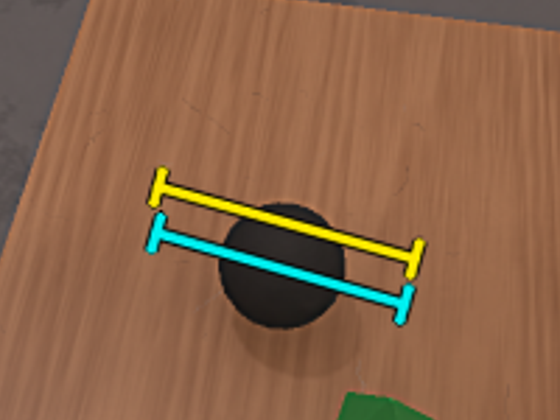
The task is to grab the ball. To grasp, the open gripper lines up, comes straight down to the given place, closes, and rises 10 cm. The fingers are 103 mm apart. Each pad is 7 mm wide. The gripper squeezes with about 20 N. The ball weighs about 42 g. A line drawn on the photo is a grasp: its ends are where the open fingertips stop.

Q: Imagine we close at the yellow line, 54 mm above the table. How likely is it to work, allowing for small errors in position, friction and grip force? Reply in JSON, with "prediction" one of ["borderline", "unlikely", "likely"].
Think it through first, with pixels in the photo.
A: Open fingertips: [158, 187] and [414, 258]
Way in: clear.
Between the pads: nothing. They close 3 mm short of it.
Answer: {"prediction": "unlikely"}
